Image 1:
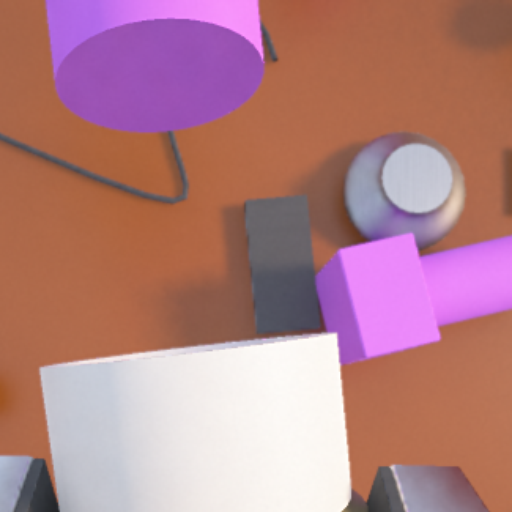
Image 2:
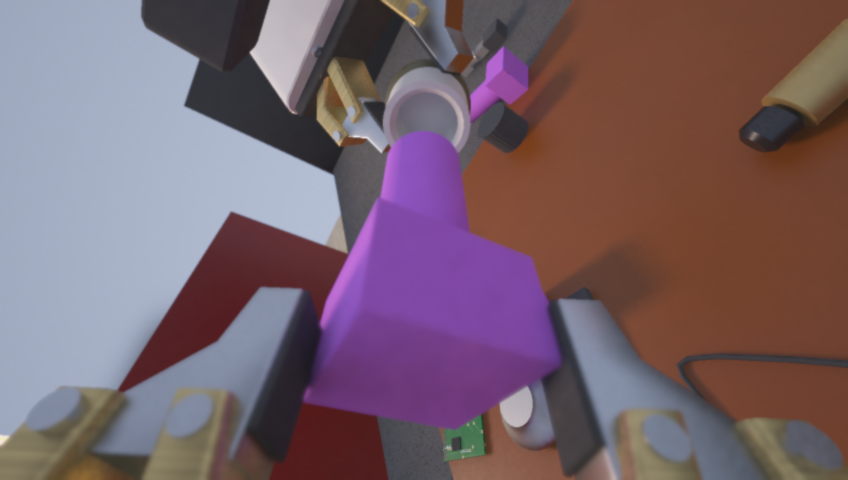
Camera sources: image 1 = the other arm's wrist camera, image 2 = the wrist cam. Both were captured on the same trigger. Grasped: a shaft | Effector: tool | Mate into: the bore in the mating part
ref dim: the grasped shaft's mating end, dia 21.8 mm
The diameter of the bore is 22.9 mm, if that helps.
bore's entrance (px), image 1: (188, 349)
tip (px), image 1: (161, 86)
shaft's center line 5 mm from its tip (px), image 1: (156, 38)
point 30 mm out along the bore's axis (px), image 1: (155, 66)
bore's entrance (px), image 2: (426, 126)
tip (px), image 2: (423, 165)
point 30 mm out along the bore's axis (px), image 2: (423, 167)
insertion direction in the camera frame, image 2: [0.04, -0.65, 0.76]
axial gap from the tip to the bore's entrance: 28 mm
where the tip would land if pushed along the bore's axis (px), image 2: (426, 127)
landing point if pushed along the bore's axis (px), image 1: (192, 349)
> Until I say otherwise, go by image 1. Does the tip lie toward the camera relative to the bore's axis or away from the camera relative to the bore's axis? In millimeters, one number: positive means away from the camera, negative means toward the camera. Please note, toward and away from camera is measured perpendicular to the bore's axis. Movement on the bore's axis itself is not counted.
0
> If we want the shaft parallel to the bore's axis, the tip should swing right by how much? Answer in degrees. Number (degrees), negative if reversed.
1
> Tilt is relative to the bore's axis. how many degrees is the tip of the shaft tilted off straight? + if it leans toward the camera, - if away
+3°
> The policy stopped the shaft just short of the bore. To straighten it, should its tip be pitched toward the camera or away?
Its tip should be pitched away from the camera.
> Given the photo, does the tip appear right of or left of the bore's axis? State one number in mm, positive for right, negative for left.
0
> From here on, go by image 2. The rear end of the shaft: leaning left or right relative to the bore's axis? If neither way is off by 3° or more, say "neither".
neither
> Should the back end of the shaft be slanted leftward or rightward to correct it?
It should be slanted leftward.
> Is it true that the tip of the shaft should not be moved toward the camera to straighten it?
Yes
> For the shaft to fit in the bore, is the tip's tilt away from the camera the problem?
No
